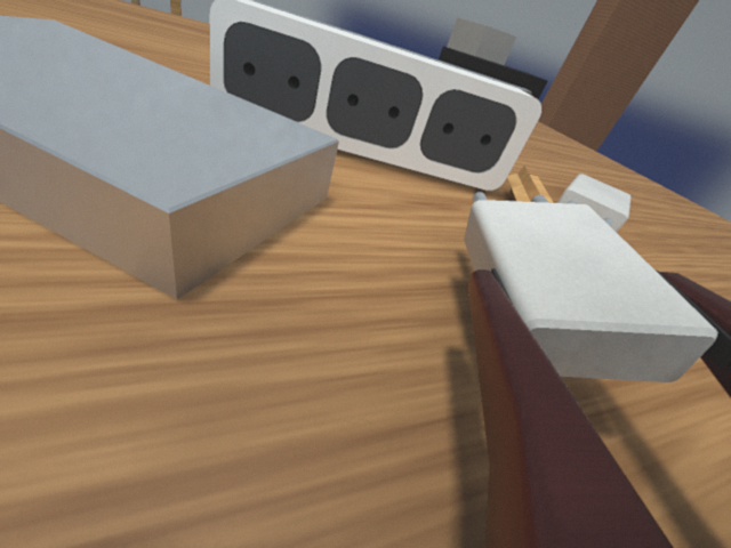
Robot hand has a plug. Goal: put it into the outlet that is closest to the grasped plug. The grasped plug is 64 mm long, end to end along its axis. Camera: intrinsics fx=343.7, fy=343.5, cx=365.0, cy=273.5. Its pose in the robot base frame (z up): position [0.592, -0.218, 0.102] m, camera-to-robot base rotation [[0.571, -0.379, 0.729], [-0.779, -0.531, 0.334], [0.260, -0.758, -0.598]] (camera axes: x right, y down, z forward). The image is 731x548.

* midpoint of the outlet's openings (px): (467, 134)
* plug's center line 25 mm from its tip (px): (533, 239)
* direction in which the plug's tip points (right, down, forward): [0.06, -0.61, 0.79]
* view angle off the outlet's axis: 21°
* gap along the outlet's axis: 63.6 mm
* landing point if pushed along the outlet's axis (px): (466, 139)
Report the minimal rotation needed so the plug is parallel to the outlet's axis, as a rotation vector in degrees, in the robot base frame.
[0, 0, 2]
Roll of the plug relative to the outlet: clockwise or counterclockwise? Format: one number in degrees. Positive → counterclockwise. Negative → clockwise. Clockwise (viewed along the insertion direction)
+14
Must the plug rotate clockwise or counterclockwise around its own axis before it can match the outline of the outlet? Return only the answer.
clockwise
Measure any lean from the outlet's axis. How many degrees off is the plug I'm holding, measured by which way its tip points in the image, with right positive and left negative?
2°
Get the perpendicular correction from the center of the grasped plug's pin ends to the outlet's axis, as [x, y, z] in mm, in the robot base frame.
[-0.3, 0.5, 2.1]
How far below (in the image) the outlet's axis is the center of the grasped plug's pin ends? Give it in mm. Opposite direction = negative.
+2.2
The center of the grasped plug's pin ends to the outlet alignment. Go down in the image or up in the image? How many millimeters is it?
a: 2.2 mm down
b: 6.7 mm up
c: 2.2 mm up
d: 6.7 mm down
c
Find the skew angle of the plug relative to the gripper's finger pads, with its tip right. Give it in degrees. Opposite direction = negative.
+4
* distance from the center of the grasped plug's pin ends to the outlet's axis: 2.2 mm
